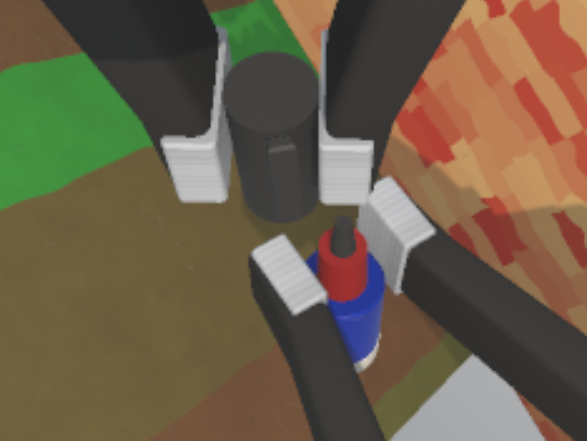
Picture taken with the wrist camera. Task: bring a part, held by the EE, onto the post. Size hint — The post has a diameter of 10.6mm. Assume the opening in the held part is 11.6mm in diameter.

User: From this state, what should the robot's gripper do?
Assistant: Tilt the part's rear end 7° to the far side, pivoting on its leading end. Shift the part 11 mm right and 1 mm to the near side. Then slide it straight on.
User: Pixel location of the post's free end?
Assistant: [343, 222]
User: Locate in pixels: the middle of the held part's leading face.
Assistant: [282, 188]
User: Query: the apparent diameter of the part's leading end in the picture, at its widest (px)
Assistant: 80
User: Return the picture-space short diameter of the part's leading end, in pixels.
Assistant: 69
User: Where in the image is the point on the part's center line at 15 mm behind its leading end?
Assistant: [277, 142]
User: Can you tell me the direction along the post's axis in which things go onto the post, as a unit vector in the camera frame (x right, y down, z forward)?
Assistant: [0.00, 0.54, 0.84]
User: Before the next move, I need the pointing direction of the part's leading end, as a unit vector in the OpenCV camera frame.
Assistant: [0.00, 0.43, 0.90]
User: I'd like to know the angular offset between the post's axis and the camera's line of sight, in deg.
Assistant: 33
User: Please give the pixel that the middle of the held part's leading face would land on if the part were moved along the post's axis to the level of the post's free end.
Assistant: [285, 221]
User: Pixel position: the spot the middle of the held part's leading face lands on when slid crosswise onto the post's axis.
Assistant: [344, 189]
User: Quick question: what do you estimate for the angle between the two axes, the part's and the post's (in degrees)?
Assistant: 7
